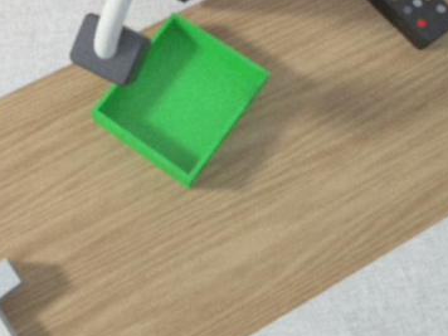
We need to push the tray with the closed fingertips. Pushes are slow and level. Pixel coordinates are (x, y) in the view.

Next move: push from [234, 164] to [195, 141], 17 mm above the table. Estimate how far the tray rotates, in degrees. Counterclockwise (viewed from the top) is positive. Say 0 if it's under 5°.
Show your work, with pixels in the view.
In the view, it goes mostly left.
The center of mass is at [180, 99].
The push's line passes below the center of mass.
Pushing left, below the center of mass, turns it clockwise.
Answer: -10
